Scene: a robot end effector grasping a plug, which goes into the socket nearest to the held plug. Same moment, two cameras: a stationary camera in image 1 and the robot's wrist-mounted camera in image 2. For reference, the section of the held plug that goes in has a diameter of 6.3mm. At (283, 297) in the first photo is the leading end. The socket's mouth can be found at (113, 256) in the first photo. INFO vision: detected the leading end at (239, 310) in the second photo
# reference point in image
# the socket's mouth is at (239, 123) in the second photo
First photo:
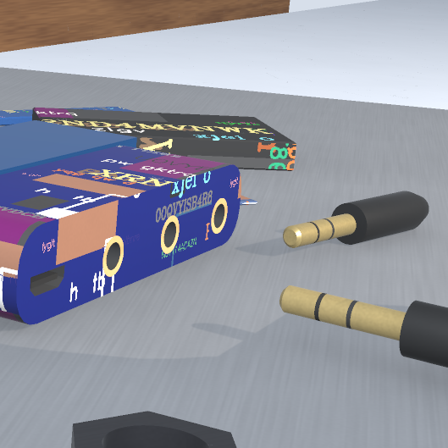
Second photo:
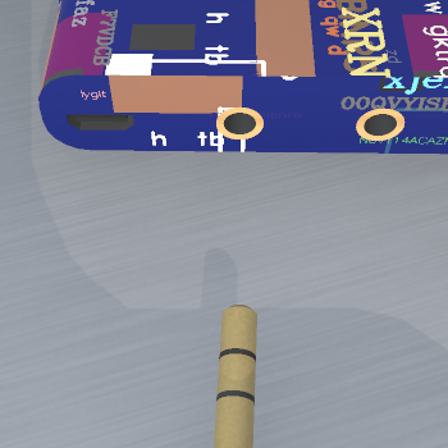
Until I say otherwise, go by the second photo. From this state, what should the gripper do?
Swing the plug's rear end 2 degrees to the right, pivoting on its leading end. Shift the plug 1 mm nearer to the camera. Then guide it straight in.
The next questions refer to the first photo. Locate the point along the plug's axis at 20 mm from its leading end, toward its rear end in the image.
(366, 317)
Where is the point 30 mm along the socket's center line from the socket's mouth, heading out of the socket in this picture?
(224, 280)
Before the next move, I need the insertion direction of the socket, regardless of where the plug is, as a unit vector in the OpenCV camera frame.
[-0.84, -0.18, 0.51]
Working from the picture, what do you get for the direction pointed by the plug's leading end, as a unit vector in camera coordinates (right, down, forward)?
[-0.81, -0.19, 0.55]
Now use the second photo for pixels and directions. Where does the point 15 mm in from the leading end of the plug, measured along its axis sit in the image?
(236, 389)
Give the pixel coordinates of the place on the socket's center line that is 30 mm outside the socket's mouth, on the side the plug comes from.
(239, 238)
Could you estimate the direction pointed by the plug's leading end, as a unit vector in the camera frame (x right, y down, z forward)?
[0.07, -0.78, 0.62]
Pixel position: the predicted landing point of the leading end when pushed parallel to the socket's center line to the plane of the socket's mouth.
(239, 126)
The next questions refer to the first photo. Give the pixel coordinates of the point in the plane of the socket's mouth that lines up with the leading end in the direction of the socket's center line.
(113, 259)
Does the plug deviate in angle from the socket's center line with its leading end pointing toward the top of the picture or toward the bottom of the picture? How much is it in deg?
1 degree up
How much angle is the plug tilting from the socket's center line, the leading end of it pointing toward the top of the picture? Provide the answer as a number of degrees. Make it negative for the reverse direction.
+1
